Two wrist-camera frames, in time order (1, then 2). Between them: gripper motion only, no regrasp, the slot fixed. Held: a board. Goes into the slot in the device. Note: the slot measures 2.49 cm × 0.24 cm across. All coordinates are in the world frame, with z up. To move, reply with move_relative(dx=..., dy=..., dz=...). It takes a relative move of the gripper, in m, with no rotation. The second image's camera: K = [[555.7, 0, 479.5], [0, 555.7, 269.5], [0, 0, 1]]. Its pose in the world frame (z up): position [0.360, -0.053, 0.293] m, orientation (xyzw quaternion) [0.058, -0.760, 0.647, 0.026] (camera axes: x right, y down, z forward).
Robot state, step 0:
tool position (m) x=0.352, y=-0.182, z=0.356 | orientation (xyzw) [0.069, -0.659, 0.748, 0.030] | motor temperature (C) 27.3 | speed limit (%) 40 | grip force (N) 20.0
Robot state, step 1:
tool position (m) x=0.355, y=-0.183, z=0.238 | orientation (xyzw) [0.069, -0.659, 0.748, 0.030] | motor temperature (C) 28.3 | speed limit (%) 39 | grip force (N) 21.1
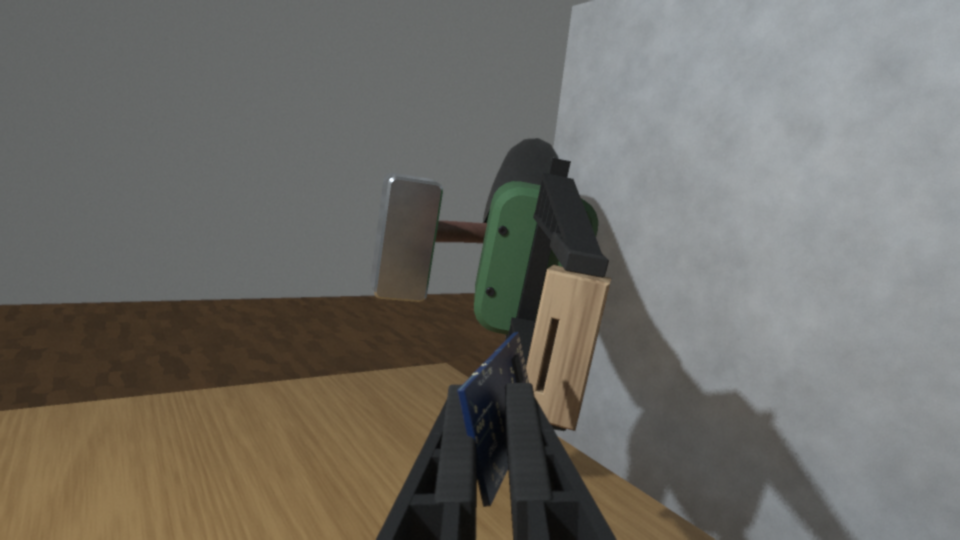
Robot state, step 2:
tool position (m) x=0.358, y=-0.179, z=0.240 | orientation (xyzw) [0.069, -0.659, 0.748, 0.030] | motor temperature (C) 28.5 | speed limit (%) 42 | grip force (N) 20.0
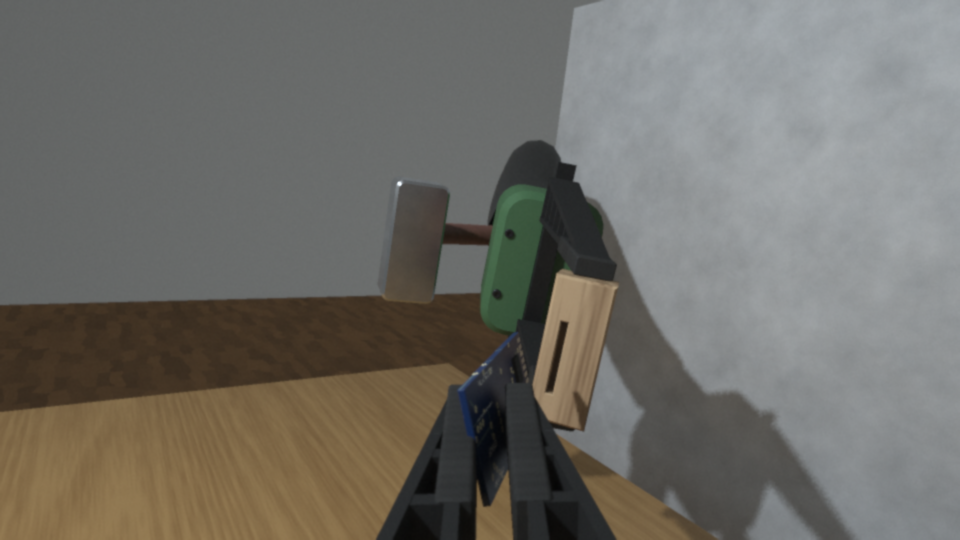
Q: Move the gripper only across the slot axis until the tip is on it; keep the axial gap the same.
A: move_relative(dx=-0.006, dy=0.001, dz=0.000)

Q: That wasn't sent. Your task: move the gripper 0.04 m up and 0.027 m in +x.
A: move_relative(dx=0.027, dy=0.000, dz=0.040)
